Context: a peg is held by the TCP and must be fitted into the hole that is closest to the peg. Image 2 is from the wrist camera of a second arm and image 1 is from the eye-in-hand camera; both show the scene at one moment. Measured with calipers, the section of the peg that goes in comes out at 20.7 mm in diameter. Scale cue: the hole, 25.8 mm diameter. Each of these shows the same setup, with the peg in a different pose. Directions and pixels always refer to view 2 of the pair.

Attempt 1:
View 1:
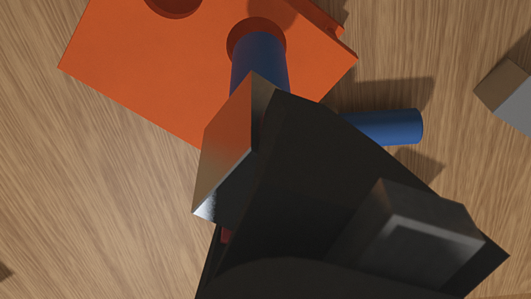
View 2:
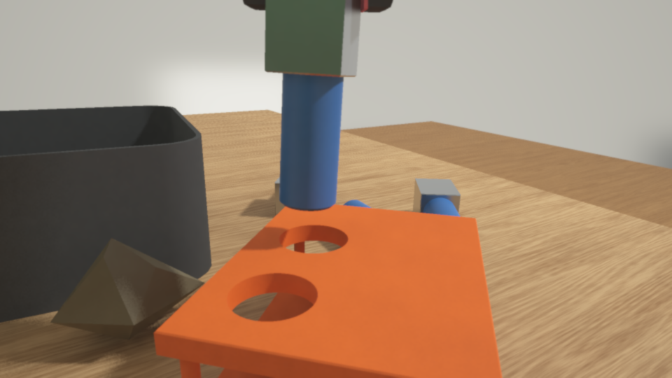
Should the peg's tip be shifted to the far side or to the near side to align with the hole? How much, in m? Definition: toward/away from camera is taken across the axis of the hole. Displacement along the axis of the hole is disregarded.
0.0006 m to the near side

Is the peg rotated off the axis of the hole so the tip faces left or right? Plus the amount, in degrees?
3° left

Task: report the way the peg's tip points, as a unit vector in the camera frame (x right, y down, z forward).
[-0.06, 0.96, 0.26]

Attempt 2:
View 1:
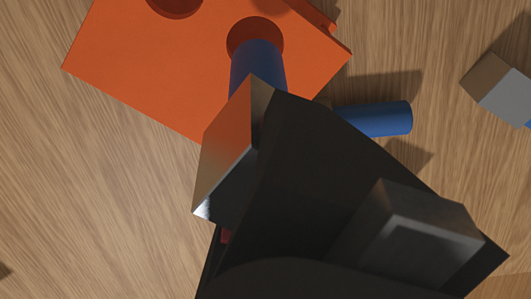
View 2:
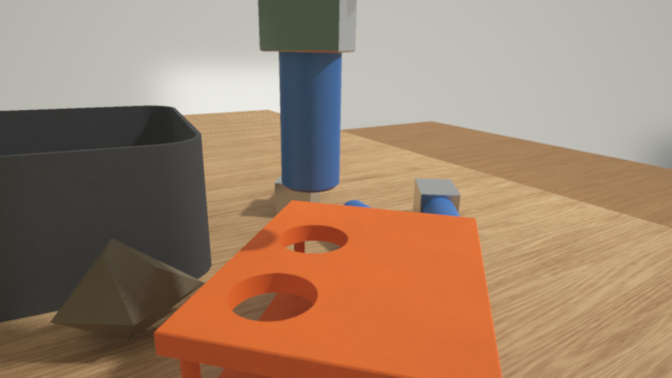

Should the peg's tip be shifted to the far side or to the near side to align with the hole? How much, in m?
0.0000 m

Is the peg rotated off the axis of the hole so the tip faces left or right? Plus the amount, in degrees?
0°

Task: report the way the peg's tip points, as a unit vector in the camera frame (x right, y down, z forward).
[-0.02, 0.95, 0.31]

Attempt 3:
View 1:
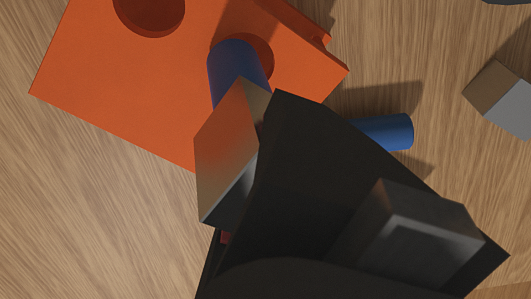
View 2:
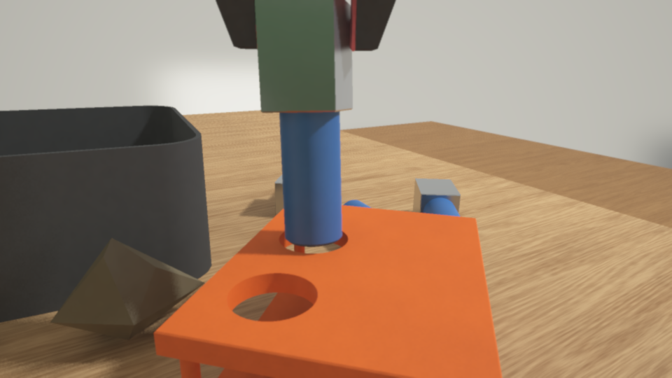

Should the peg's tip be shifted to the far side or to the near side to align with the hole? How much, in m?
0.0044 m to the far side

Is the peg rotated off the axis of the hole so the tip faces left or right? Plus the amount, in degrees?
2° right

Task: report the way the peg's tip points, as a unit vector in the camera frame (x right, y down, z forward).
[0.02, 0.98, 0.20]

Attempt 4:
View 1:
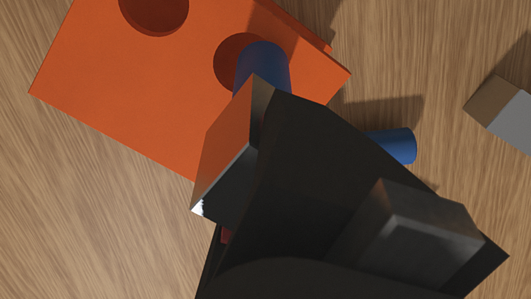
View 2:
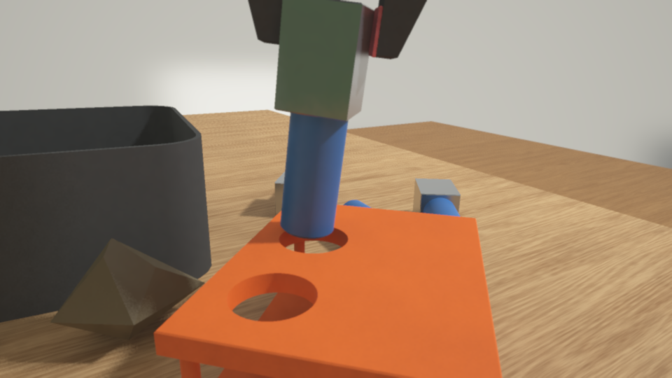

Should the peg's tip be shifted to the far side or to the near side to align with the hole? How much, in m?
0.0066 m to the near side

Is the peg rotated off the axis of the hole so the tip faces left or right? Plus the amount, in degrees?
6° left

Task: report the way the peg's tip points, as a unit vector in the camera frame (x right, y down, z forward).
[-0.12, 0.94, 0.33]

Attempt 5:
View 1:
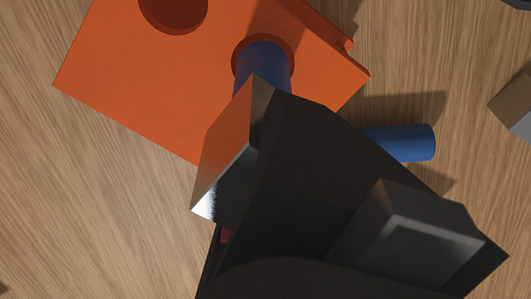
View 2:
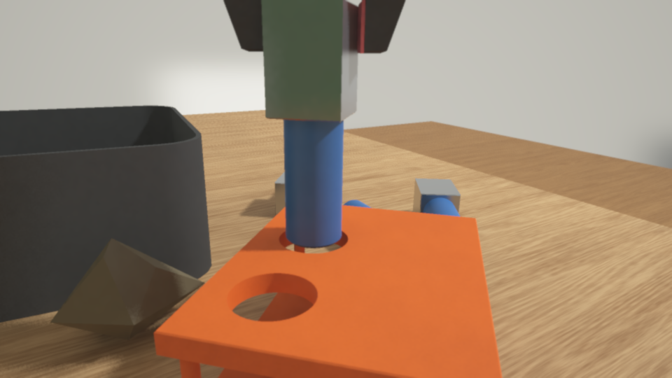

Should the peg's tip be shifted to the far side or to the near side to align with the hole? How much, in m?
0.0000 m

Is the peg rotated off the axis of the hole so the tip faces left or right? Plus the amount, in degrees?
0°

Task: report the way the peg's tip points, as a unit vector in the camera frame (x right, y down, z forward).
[-0.02, 0.95, 0.30]

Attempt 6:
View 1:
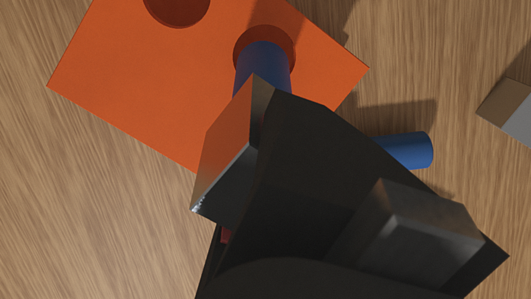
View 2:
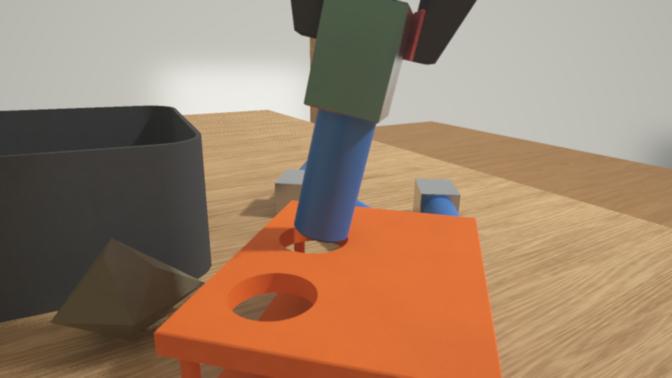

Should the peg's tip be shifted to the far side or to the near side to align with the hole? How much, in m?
0.0000 m

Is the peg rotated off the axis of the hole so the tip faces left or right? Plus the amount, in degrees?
12° left

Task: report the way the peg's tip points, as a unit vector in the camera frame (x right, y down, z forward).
[-0.22, 0.93, 0.30]
